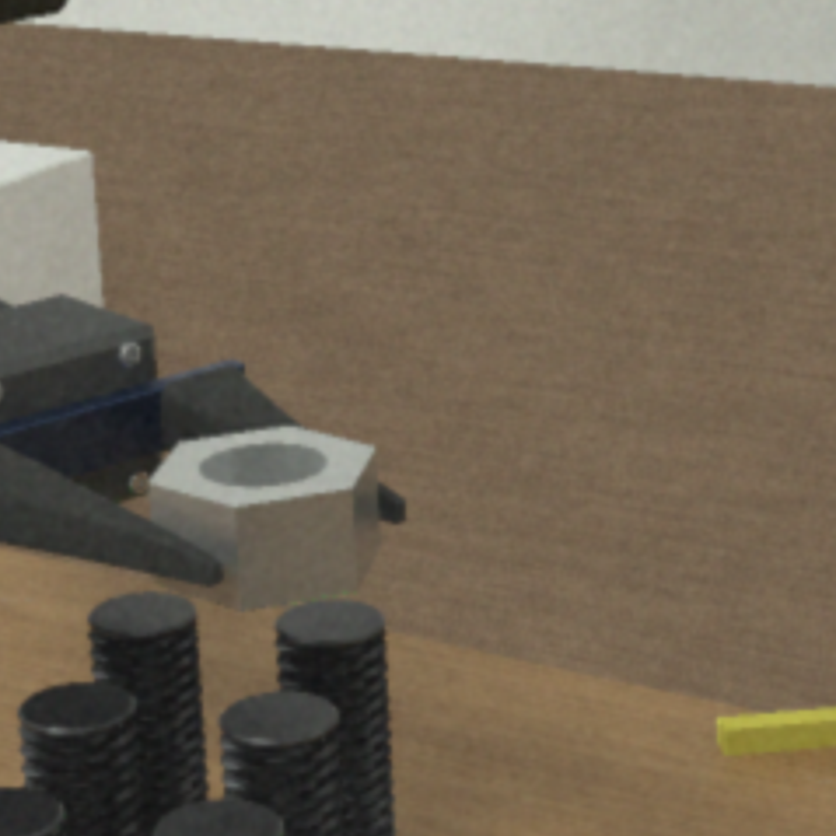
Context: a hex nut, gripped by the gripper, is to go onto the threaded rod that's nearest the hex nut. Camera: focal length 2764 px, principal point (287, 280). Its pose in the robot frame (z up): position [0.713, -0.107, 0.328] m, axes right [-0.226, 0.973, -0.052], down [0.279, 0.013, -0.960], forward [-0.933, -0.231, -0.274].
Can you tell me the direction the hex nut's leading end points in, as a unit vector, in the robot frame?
[0.00, 0.01, -1.00]
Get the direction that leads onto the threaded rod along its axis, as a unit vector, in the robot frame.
[0.00, 0.00, -1.00]
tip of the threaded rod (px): (278, 715)
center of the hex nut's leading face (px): (269, 566)
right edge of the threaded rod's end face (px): (334, 711)
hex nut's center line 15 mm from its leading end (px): (265, 491)
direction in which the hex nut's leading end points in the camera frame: [0.06, 0.96, 0.27]
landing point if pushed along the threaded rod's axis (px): (278, 715)
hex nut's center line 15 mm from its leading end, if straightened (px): (265, 492)
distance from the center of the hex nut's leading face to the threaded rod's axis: 0.0 mm
